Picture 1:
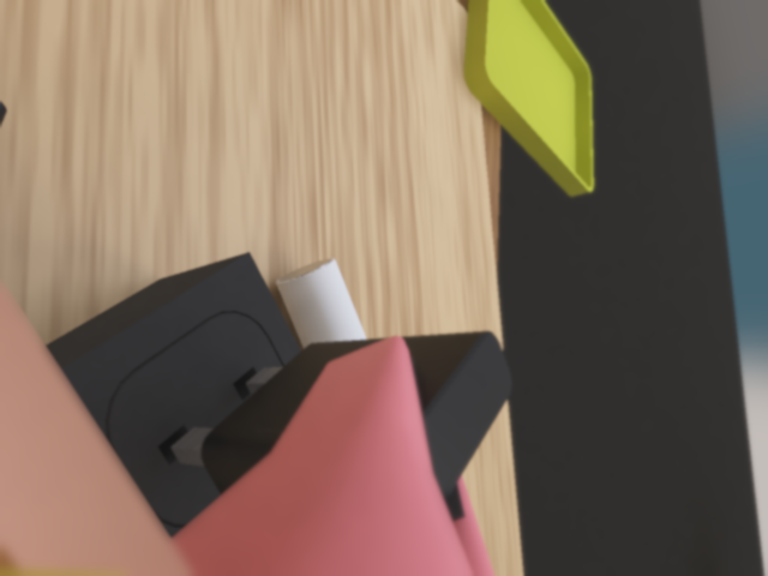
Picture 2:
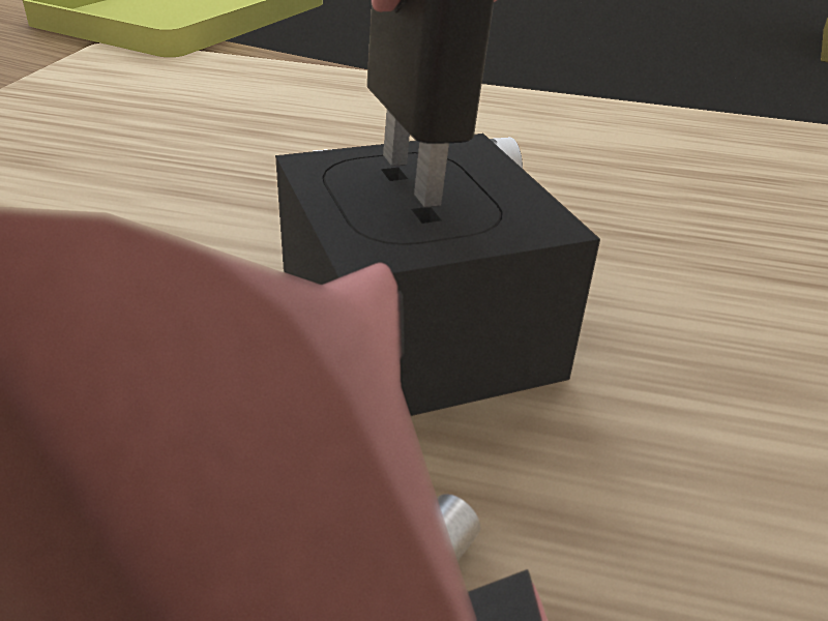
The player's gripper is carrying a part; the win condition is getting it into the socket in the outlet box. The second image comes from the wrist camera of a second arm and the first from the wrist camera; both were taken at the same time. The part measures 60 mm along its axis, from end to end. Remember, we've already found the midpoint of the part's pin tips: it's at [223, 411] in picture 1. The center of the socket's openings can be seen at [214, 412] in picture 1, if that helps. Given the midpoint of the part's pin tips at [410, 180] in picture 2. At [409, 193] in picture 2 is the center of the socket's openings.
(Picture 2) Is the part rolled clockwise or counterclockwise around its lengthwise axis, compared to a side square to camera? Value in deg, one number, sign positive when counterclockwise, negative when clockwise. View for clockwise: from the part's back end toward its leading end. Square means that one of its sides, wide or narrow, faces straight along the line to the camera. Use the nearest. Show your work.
Across its leading end, its midline runs from [402, 181] to [418, 180]
Square to the camera, that would run from [401, 179] to [418, 181]
So it's rolled about 23° counterclockwise
So: 23
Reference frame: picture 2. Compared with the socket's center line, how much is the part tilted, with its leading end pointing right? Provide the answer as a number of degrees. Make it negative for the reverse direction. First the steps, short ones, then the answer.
Leading end at [410, 180]
30 mm back along its center line: [423, 50]
If it were straight, that would be at [415, 50]
The difference has a component of 7.2 px right
At about 4.73 px/mm, that's 7.2 / 4.73 = 1.5 mm
Its back end leans asin(1.5 / 30) = 3° that way, so its leading end points left
So: -3
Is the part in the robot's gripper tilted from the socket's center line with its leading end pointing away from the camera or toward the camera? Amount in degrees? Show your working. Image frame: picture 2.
If it were straight, the part would be seen about 64° from end-on
It's seen about 65° from end-on
Its back end leans 65 - 64 = 1° away from the camera, so its leading end points toward the camera
So: toward, 1°
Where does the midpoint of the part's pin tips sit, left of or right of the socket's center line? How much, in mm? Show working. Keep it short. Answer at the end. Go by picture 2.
Leading end at [410, 180], socket at [409, 193]
Gap along the axis ≈ 3.3 mm
Pushed straight in, it lands at [409, 193]
Its miss has a component of 0.0 px right
Scale that way ≈ 4.21 px/mm
Offset = 0.0 / 4.21 = 0.0 mm
So: 0.0 mm
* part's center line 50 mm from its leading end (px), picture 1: [411, 418]
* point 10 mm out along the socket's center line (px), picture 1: [242, 411]
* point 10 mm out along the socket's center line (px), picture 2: [411, 154]
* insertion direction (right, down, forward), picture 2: [-0.04, 0.81, 0.58]
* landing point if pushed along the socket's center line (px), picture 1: [214, 412]
